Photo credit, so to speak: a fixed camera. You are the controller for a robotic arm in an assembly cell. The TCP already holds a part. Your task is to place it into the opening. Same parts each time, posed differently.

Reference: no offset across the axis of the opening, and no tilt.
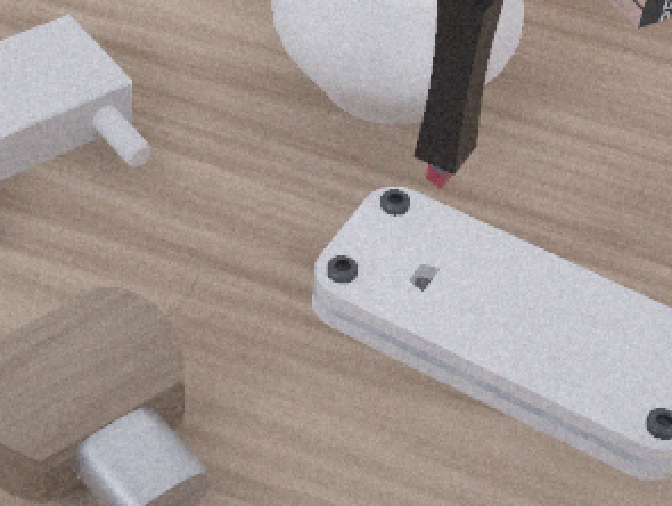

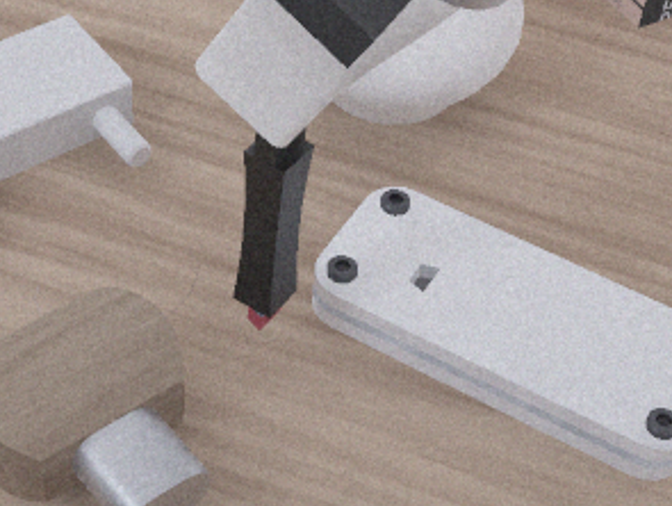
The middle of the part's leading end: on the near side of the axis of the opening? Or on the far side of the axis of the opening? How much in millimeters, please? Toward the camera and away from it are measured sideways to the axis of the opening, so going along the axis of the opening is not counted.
Near side, 14.8 mm

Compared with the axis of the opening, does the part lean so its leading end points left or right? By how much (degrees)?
Left, 2°

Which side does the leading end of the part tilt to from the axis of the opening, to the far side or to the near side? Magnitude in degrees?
Near side, 3°

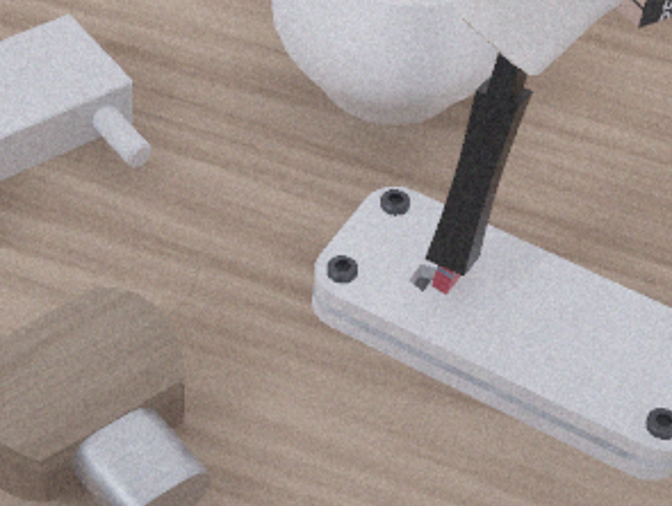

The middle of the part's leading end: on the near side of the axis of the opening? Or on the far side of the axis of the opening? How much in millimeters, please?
Near side, 2.7 mm

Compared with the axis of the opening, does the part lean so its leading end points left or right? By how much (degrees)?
Left, 6°

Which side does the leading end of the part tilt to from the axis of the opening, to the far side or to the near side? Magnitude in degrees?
Near side, 17°

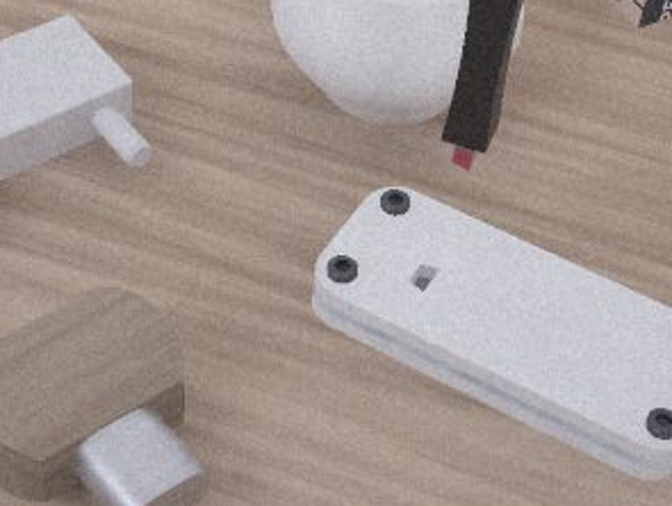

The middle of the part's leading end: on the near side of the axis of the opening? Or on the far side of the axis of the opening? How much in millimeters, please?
Far side, 2.8 mm

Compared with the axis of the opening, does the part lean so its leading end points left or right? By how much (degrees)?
Left, 1°

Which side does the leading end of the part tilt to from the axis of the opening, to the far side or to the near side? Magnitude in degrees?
Near side, 2°

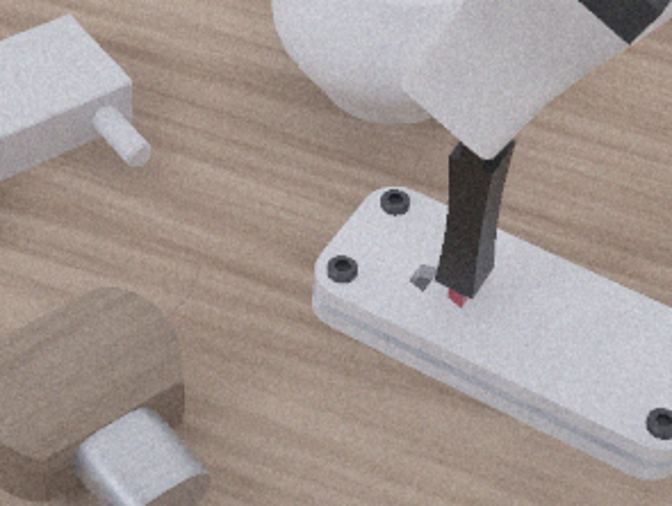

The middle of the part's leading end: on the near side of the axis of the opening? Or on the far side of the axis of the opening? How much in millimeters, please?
Near side, 2.7 mm

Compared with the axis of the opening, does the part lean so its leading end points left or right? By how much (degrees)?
Right, 2°

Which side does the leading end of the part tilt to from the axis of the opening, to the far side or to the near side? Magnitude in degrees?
Far side, 5°

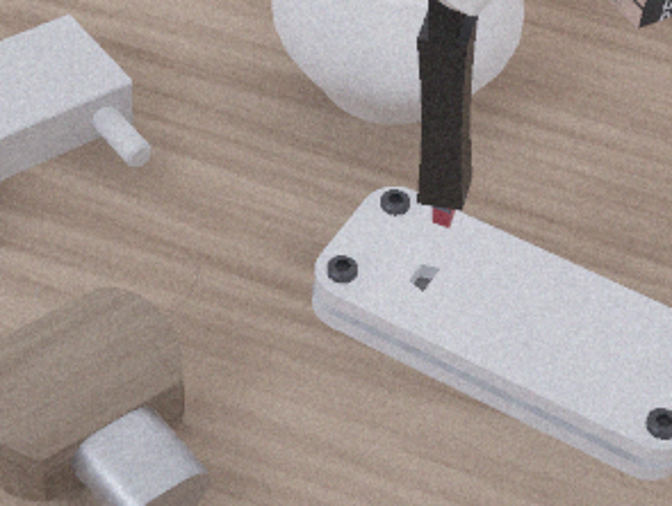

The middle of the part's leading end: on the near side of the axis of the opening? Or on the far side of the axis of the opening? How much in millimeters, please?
Near side, 5.0 mm

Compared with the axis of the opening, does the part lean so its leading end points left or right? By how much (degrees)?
Right, 7°

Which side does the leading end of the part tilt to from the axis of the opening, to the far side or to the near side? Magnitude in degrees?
Near side, 2°

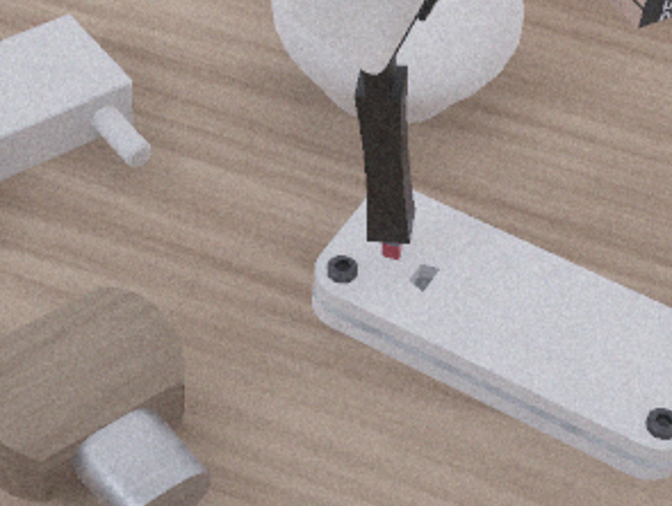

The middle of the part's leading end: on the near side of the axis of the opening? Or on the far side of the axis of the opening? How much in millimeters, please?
Far side, 2.5 mm

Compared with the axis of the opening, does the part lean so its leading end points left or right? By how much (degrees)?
Right, 9°

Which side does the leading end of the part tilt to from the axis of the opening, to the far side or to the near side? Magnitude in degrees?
0°

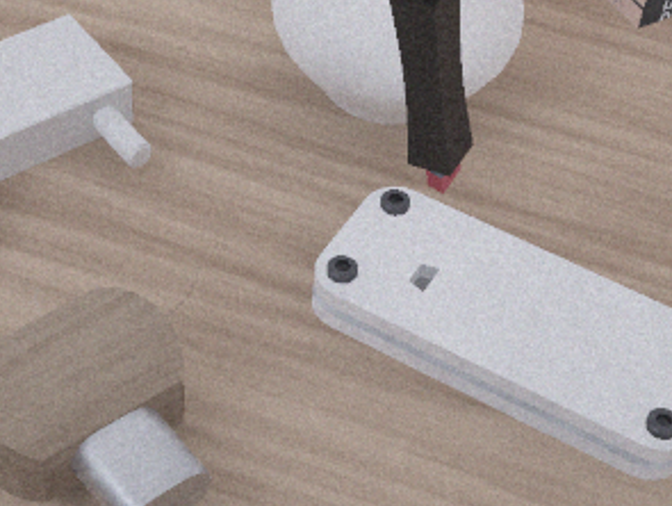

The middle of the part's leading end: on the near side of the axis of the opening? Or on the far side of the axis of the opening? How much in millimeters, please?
Near side, 3.9 mm

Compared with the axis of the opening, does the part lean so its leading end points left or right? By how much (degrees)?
Right, 11°

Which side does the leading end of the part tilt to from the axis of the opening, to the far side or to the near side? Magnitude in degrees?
0°
